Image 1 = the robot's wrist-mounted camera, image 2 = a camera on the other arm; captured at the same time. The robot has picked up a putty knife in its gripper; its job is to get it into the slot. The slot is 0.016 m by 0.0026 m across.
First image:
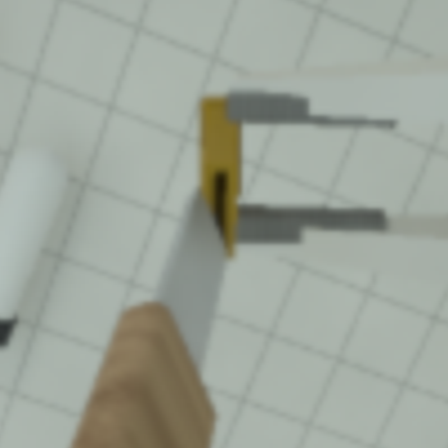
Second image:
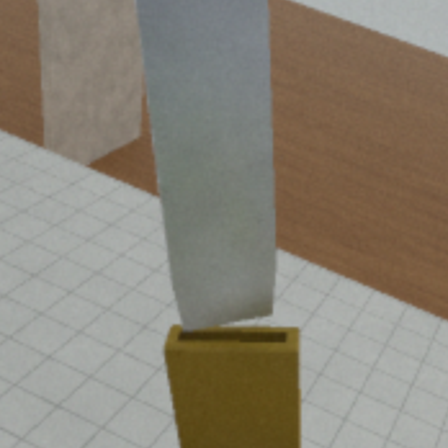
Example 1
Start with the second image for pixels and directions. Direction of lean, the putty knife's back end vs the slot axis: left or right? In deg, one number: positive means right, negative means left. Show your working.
Leading end at [228, 322]
30 mm back along its center line: [211, 110]
If it were straight, that would be at [209, 116]
The difference has a component of 2.6 px right
At about 8.29 px/mm, that's 2.6 / 8.29 = 0.3 mm
Its back end leans asin(0.3 / 30) = 1° that way, so its leading end points left
So: 1

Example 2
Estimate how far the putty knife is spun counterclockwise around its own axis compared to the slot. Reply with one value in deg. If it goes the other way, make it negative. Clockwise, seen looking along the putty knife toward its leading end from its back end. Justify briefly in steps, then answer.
Across its leading end, its midline runs from [183, 330] to [271, 314]
Matched to the slot, that would run from [183, 321] to [273, 322]
So it's rolled about 23° counterclockwise
So: 23

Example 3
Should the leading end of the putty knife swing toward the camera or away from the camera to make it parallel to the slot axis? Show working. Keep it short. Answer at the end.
Leading end at [228, 322]
30 mm back along its center line: [211, 110]
If it were straight, that would be at [209, 116]
The difference has a component of 7.1 px away from the camera
At about 2.65 px/mm, that's 7.1 / 2.65 = 2.7 mm
Its back end leans asin(2.7 / 30) = 5° that way, so its leading end points toward the camera
So: away

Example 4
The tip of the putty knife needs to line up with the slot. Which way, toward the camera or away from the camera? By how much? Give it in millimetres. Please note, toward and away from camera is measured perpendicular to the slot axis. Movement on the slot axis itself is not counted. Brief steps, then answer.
The second image: leading end at [228, 322], slot at [232, 336]
The first image: leading end at [210, 218], slot at [220, 212]
Let g be the gap along the axis, d the offset away from the second image's camera, and s the offset to the right in the second image
s ≈ -0.4 mm
In the second image it looks 2.2 mm out along the axis: 0.81 g + 0.58 d = 2.2
In the first image it looks -1.8 mm across the axis (right is positive): -0.99 d - 0.16 s = -1.8
Solving: g = 1.4 mm, d = 1.9 mm
So: toward, 1.9 mm
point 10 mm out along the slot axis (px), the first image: [219, 232]
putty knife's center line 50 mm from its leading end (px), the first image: [178, 336]
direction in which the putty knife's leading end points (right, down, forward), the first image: [0.11, -0.57, 0.82]
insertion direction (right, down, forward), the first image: [0.02, -0.57, 0.82]
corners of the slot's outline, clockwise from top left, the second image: [180, 330], [287, 332], [286, 342], [176, 340]
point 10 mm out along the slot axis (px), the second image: [227, 277]
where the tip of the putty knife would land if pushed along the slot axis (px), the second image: [228, 329]
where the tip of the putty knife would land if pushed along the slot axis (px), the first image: [210, 216]
